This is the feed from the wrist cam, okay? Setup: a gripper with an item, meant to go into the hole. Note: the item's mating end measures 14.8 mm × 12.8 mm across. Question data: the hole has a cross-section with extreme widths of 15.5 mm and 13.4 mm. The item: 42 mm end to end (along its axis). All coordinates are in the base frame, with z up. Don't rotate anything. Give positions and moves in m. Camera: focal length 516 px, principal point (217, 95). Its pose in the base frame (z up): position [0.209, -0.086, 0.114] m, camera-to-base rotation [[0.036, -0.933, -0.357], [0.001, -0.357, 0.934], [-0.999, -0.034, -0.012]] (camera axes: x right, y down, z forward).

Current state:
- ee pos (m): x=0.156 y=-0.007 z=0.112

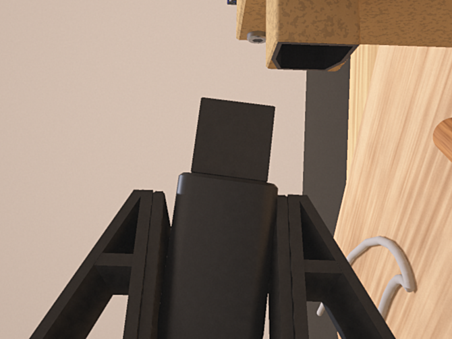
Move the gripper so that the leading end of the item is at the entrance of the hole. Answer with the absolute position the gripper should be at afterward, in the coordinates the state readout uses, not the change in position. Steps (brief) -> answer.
Now at x=0.156 y=-0.007 z=0.112
Move by x=0.007 y=0.012 z=-0.015
x: 0.156 + 0.007 = 0.163
y: -0.007 + 0.012 = 0.005
z: 0.112 - 0.015 = 0.097
Answer: x=0.163 y=0.005 z=0.097
